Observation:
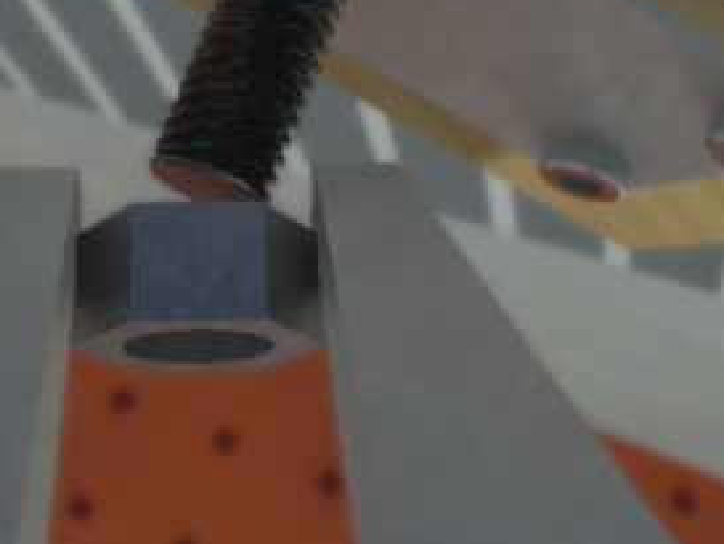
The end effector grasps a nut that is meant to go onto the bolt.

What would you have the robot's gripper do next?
Tilt the nut's rear end 21 degrees to the left and 5 degrees further from the camera, pivoting on its leading end. Move the nut 0.7 mm further from the camera. Then slide it straight on.

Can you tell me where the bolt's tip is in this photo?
[205, 190]

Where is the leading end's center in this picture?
[196, 232]

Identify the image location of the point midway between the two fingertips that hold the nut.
[195, 194]

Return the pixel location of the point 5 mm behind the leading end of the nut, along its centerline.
[197, 316]

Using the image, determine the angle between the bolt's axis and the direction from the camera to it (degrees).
76

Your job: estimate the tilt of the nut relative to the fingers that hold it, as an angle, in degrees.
44

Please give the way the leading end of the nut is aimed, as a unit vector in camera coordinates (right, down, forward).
[-0.01, -0.91, 0.42]

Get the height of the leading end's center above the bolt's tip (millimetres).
2.8

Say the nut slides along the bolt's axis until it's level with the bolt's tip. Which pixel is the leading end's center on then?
[213, 190]
